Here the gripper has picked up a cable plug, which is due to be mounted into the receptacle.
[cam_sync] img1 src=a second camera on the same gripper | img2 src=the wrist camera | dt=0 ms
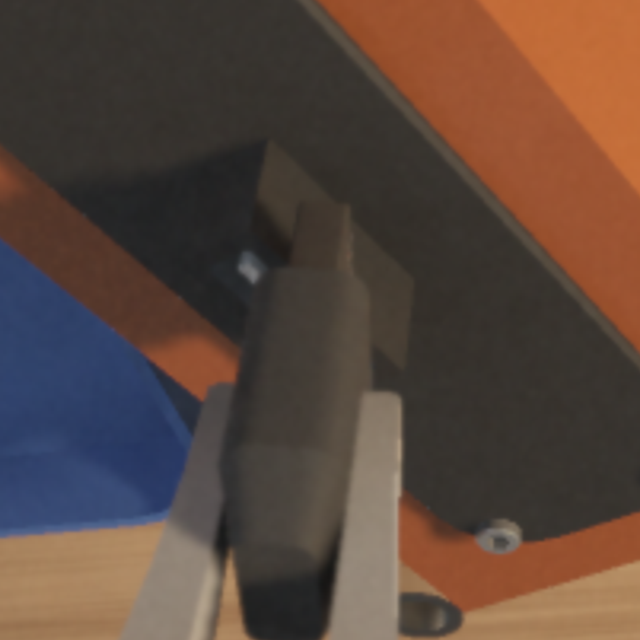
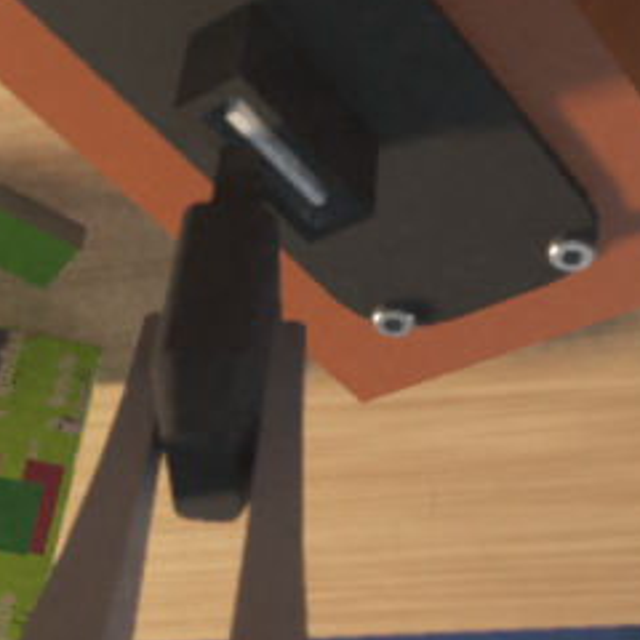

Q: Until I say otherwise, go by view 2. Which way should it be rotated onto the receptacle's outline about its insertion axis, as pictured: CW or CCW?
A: CCW

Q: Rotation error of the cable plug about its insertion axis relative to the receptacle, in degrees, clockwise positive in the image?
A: +36.0

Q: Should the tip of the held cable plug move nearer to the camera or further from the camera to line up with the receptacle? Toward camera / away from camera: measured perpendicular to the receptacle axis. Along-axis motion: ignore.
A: nearer

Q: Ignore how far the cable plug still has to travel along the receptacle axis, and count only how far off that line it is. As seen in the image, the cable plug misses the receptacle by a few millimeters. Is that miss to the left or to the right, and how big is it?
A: To the left, 2.6 mm

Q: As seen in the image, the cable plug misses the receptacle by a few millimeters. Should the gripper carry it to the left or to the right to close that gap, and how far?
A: To the right, 2.6 mm

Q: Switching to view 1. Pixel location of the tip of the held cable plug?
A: (329, 275)

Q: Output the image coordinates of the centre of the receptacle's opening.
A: (294, 319)

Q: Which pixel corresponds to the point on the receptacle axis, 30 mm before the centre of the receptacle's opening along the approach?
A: (247, 595)

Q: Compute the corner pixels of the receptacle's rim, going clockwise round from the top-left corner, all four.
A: (207, 268), (247, 249), (377, 368), (338, 384)

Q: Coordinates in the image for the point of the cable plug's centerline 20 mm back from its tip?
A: (301, 452)

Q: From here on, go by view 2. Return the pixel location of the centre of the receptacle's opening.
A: (276, 165)

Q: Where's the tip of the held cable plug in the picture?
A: (245, 209)

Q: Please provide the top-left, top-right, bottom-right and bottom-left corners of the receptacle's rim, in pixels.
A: (198, 115), (236, 96), (350, 212), (313, 228)

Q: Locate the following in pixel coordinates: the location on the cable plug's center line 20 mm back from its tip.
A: (221, 357)

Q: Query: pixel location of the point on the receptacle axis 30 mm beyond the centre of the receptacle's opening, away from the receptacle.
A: (243, 404)

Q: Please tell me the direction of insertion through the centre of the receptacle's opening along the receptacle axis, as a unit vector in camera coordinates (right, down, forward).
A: [0.09, -0.73, 0.68]

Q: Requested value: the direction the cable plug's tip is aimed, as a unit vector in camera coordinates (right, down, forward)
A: [0.09, -0.73, 0.68]

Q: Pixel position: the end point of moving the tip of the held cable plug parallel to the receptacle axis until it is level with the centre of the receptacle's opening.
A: (245, 208)

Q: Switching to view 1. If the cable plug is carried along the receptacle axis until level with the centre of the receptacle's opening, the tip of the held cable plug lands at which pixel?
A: (329, 273)
